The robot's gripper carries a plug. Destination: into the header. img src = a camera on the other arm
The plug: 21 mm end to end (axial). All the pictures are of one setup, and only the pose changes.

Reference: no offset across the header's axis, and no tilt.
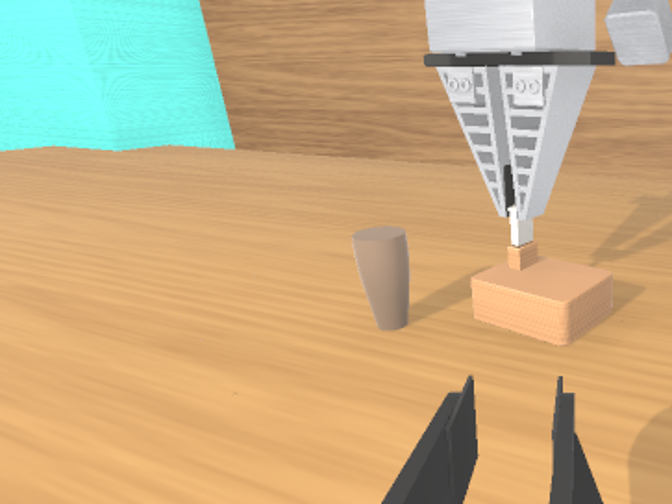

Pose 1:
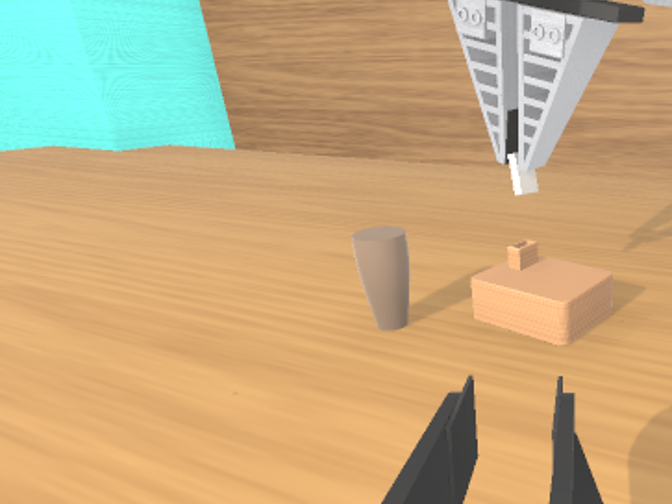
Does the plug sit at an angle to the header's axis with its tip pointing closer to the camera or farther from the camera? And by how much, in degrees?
closer, 11.3 degrees
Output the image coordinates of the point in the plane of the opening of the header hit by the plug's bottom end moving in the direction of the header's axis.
(529, 245)

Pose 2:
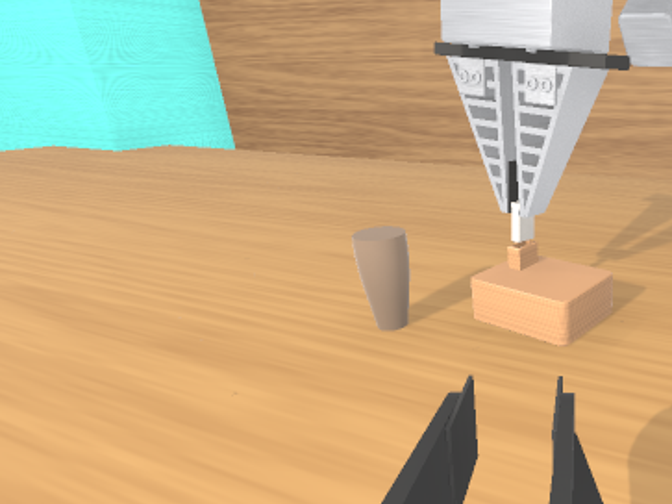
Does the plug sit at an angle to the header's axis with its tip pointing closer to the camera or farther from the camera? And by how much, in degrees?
closer, 3.2 degrees
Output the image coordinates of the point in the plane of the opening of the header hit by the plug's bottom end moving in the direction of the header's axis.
(523, 245)
